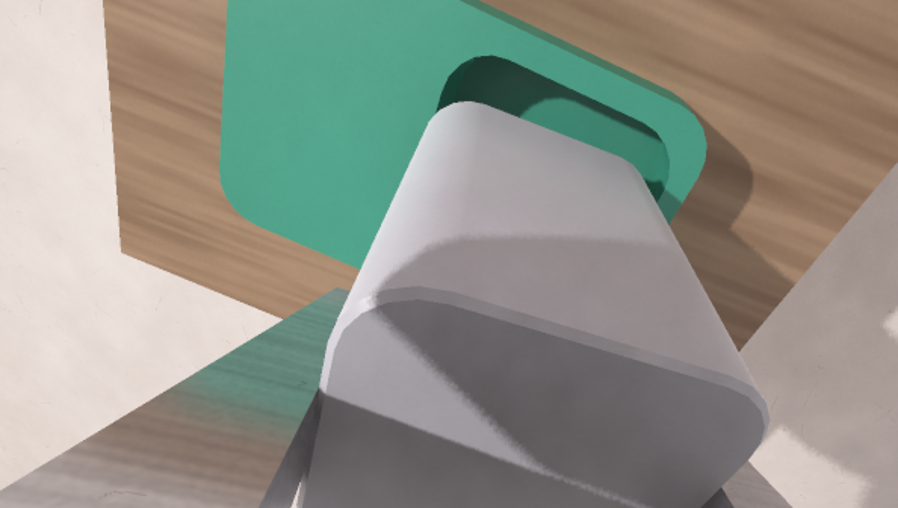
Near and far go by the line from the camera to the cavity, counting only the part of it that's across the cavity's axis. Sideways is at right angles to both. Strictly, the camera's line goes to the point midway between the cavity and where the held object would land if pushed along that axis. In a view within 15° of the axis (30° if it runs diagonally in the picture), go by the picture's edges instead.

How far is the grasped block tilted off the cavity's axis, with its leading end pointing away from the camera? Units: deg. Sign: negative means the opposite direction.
-1

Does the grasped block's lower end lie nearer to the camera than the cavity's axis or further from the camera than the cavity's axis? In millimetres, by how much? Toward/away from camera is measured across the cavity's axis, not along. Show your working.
Leading end at x=512, y=234, cavity at x=527, y=205
Gap along the axis ≈ 5.1 mm
Pushed straight in, it lands at x=515, y=226
Its miss has a component of 24.9 px further from the camera
Scale that way ≈ 3.71 px/mm
Offset = 24.9 / 3.71 = 6.7 mm
Answer: Further, 6.7 mm

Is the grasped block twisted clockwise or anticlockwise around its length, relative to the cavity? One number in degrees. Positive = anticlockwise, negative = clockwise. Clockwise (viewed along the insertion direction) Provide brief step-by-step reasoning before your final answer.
Across its leading end, its midline runs from x=410, y=200 to x=605, y=265
Matched to the cavity, that would run from x=411, y=198 to x=604, y=267
So it's rolled about 1° anticlockwise
Answer: 1

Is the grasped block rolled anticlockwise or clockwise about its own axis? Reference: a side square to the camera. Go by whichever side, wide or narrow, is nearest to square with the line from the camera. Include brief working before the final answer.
Across its leading end, its midline runs from x=410, y=200 to x=605, y=265
Square to the camera, that would run from x=408, y=234 to x=615, y=234
So it's rolled about 20° clockwise
Answer: Clockwise

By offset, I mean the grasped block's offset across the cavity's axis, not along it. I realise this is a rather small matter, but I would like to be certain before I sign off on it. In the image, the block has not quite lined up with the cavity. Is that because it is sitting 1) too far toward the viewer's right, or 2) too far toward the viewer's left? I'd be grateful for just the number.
2

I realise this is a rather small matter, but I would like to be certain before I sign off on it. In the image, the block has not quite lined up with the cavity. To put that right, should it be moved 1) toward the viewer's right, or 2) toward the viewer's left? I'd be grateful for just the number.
1

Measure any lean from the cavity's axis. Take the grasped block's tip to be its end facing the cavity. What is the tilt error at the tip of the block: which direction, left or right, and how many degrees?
Left, 10°

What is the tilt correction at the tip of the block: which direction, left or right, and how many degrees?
Right, 10°

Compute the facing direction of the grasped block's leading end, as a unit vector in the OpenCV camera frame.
[0.00, -0.61, 0.80]

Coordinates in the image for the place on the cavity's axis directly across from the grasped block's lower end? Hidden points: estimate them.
x=524, y=211
